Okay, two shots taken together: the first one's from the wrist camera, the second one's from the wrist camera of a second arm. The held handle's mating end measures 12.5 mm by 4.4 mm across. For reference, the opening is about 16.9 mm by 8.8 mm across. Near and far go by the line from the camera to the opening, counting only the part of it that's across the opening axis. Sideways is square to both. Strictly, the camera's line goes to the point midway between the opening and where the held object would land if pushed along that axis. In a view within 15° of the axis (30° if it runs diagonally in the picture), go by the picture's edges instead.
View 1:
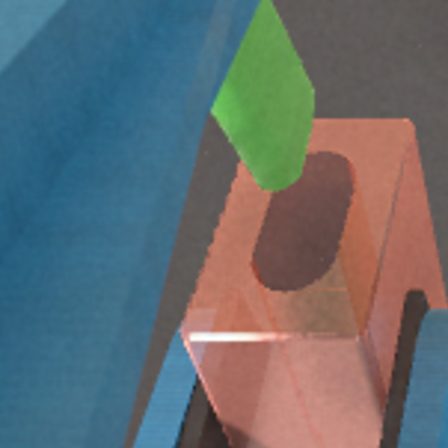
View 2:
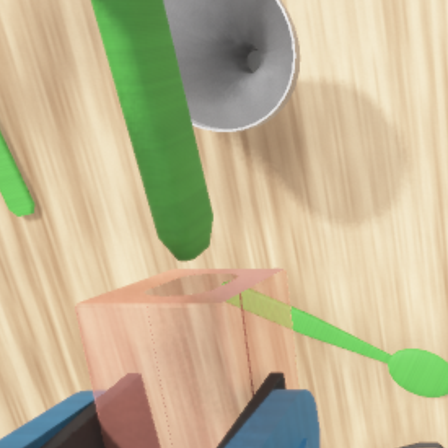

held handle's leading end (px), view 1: (294, 151)
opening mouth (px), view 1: (305, 217)
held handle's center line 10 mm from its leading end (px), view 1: (271, 109)
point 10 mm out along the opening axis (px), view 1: (288, 160)
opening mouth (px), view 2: (194, 283)
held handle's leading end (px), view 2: (193, 252)
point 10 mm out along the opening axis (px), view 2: (183, 210)
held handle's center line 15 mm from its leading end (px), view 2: (166, 146)
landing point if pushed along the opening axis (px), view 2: (197, 276)
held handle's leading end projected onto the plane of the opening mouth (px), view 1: (300, 170)
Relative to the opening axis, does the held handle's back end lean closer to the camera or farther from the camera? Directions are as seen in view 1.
closer
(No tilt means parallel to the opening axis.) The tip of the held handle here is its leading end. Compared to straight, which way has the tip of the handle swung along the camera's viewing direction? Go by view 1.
Away from the camera
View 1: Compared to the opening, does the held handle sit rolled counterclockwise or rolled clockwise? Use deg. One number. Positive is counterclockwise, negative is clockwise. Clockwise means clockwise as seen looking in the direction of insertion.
0.0
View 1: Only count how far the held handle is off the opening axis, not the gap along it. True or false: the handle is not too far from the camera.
False
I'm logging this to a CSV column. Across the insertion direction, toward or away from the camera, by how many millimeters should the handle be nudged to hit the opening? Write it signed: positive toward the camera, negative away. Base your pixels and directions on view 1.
6.1
